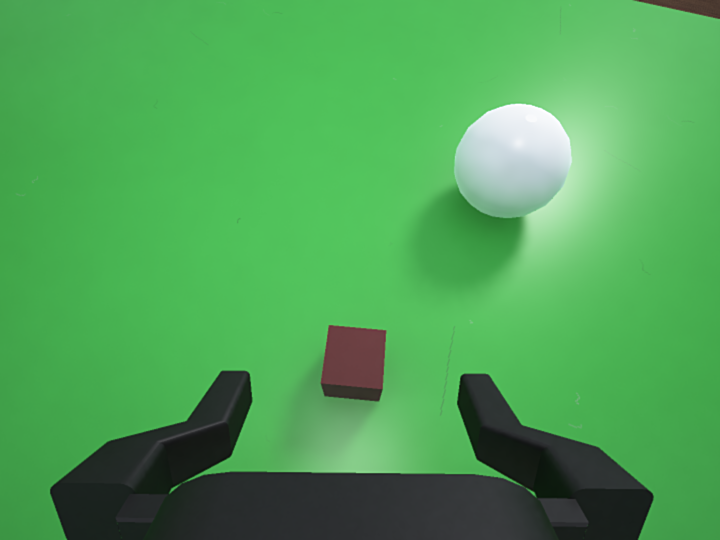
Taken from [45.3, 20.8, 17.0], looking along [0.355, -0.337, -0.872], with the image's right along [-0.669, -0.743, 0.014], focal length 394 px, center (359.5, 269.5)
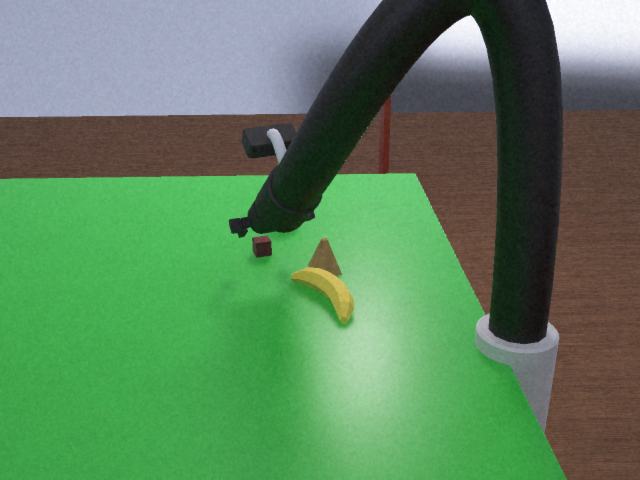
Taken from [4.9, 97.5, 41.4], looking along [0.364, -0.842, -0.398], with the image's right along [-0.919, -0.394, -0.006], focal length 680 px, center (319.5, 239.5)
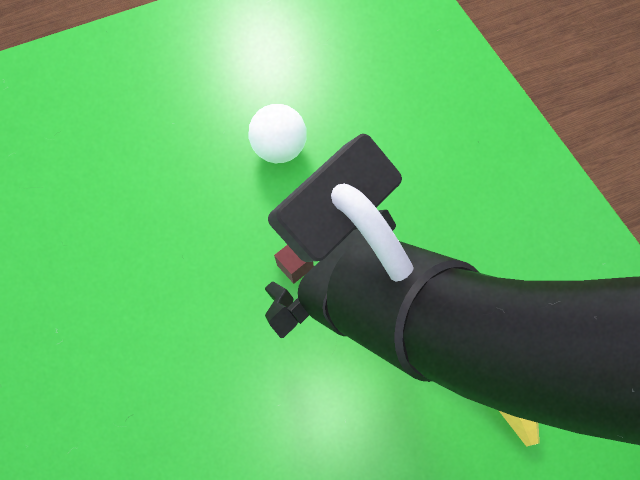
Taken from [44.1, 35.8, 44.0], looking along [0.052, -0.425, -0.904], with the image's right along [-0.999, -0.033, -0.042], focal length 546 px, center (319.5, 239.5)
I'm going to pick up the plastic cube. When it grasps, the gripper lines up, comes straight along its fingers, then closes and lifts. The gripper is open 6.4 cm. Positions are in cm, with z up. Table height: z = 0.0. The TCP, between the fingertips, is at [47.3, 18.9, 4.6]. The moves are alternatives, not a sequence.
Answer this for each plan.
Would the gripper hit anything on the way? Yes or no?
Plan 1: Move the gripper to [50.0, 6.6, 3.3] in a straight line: No
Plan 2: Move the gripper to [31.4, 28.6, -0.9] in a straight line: Yes
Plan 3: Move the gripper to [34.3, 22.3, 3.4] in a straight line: Yes
